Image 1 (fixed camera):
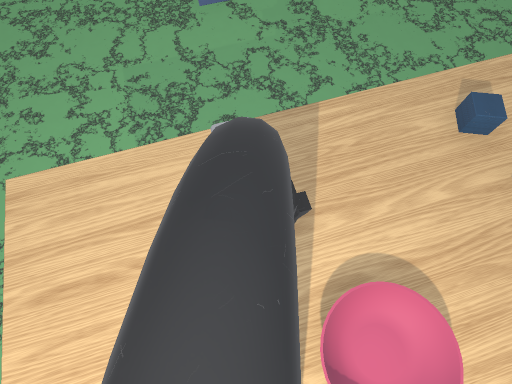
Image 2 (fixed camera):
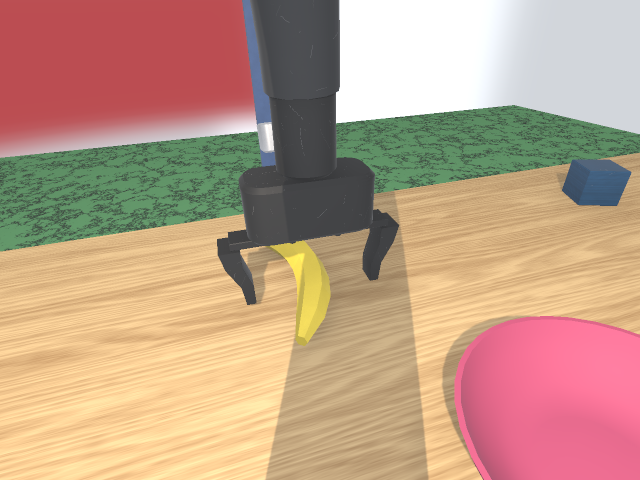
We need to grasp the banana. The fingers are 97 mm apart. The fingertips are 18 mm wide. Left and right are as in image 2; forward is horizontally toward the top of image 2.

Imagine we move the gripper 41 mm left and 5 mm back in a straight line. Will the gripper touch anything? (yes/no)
yes
